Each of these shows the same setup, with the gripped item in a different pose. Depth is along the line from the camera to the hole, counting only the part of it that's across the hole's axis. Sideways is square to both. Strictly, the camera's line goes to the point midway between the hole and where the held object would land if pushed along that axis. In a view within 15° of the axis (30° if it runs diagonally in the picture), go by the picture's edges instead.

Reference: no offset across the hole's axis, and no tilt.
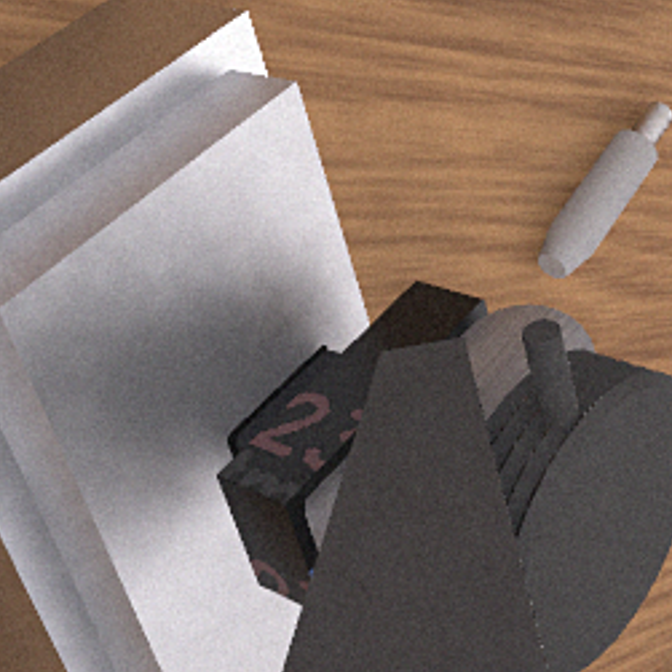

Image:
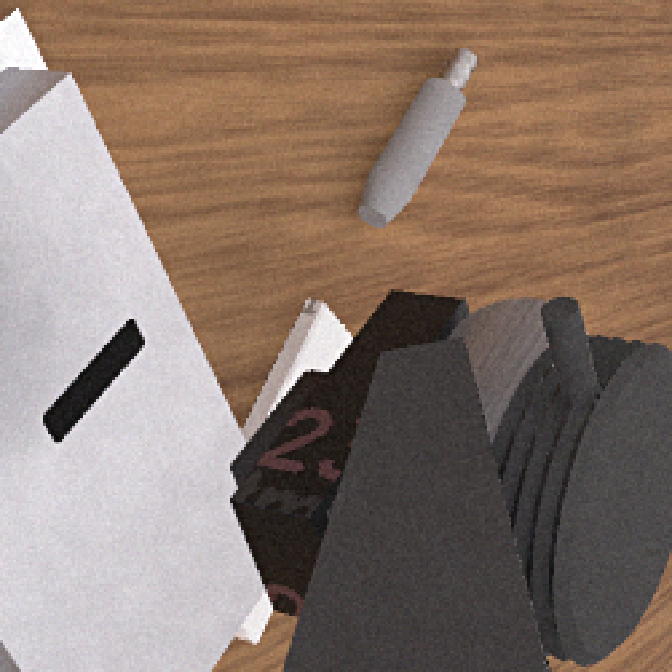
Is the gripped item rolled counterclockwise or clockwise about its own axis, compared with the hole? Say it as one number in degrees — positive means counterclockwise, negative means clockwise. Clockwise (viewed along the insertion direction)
-4.5
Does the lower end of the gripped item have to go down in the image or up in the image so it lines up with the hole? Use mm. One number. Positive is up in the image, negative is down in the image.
0.7
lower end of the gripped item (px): (273, 429)
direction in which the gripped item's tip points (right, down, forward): [-0.87, -0.04, 0.50]

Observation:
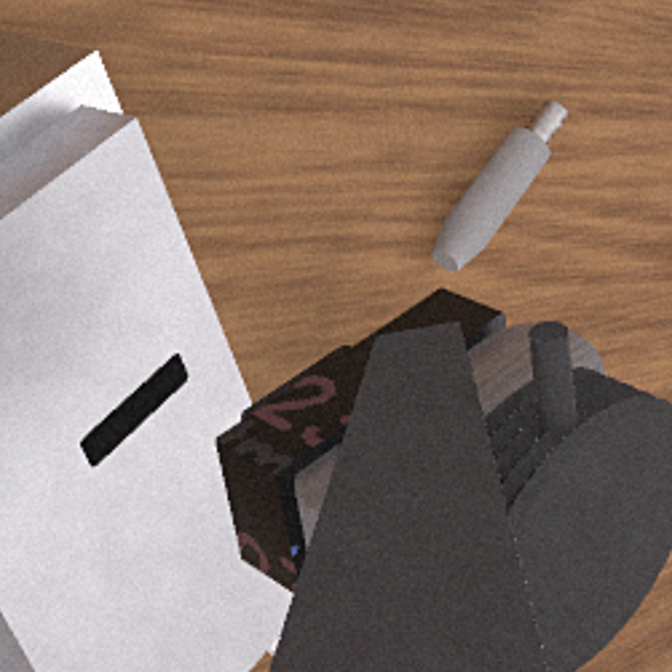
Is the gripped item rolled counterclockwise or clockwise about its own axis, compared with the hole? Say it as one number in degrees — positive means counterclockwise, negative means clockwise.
-9.0
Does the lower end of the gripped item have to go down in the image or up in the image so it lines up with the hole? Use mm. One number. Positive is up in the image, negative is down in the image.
-8.7
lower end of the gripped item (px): (296, 391)
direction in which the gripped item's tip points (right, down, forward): [-0.72, -0.21, 0.66]
